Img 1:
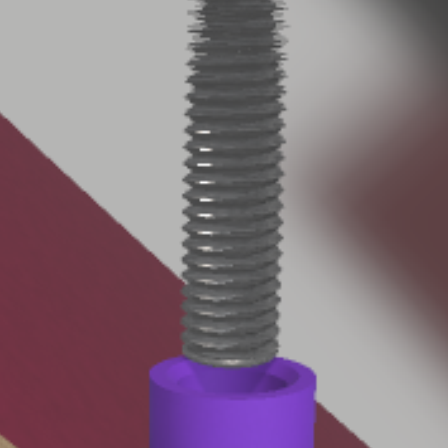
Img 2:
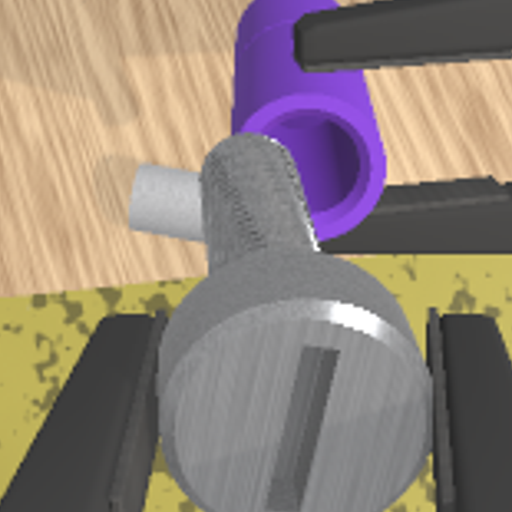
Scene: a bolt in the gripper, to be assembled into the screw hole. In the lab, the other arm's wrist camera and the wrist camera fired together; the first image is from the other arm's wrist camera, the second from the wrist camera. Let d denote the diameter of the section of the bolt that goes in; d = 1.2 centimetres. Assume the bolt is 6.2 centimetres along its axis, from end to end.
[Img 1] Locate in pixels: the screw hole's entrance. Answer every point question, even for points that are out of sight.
[232, 374]
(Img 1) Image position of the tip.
[229, 352]
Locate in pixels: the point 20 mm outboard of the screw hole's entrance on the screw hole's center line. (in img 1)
[236, 201]
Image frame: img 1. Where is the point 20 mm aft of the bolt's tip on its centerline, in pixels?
[233, 190]
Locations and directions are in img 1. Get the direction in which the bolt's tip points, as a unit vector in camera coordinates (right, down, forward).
[-0.03, 0.98, 0.20]
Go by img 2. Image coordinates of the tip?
[247, 177]
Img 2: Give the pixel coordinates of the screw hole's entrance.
[308, 168]
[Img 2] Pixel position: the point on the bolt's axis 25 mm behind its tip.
[264, 257]
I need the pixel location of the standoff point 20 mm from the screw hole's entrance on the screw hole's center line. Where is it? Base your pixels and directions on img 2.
[314, 230]
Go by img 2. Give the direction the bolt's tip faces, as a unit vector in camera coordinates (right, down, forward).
[-0.16, -0.21, 0.96]
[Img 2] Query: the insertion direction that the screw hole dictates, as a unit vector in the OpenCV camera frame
[-0.09, -0.22, 0.97]
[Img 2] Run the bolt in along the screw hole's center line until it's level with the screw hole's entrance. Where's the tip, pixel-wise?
[247, 175]
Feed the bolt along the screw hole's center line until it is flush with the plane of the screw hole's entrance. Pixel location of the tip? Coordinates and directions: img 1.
[229, 357]
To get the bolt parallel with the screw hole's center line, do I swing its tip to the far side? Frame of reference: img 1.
no
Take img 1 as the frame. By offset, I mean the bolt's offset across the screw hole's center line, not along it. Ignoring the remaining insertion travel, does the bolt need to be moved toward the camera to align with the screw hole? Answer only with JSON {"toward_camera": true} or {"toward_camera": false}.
{"toward_camera": true}
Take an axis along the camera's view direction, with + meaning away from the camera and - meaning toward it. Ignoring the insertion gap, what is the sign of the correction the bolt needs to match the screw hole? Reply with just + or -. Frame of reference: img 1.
-
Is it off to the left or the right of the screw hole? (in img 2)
left
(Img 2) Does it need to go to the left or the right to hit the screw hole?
right
